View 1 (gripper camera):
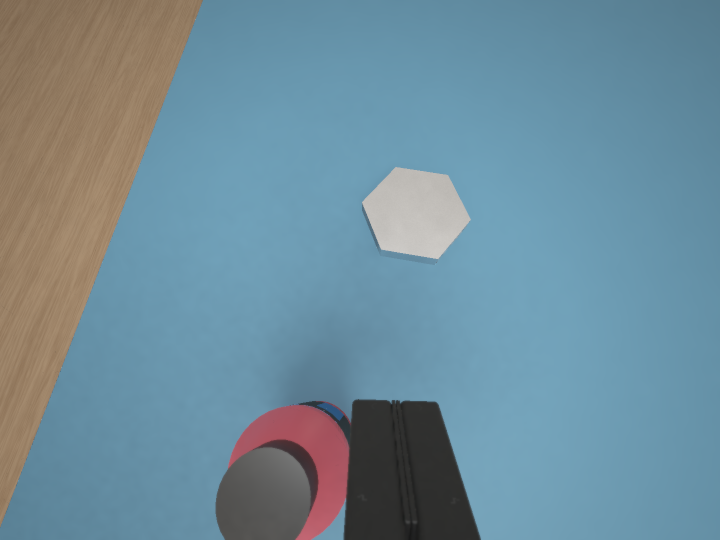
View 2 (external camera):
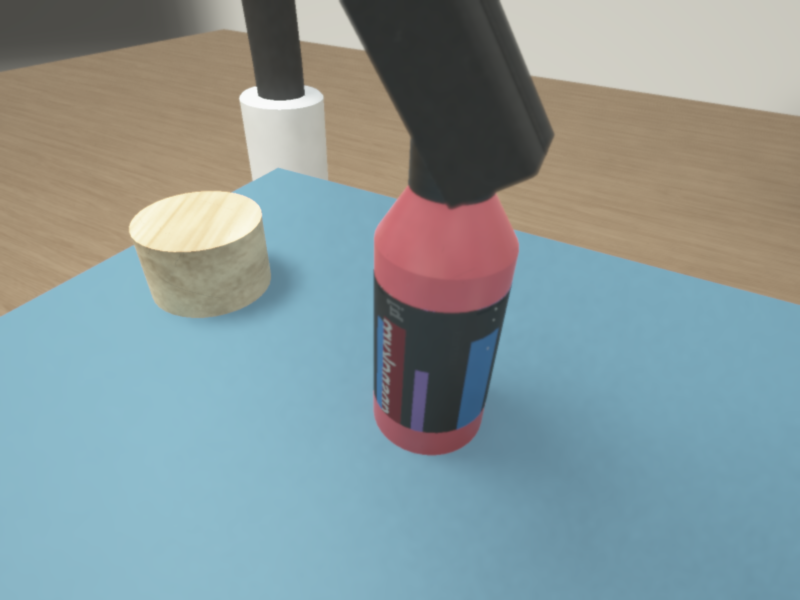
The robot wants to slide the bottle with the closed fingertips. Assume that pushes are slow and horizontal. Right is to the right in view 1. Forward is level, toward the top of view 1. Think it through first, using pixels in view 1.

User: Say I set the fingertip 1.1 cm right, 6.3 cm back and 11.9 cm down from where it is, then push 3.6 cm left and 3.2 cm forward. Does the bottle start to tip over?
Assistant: Center of mass: (302, 456)
Path: (398, 529) to (335, 465)
The push is 1.3 cm up, and the edge of the base is 2.4 cm past the center of mass.
Tipping takes table friction over about 1.8, and most tables have less.
Answer: No.
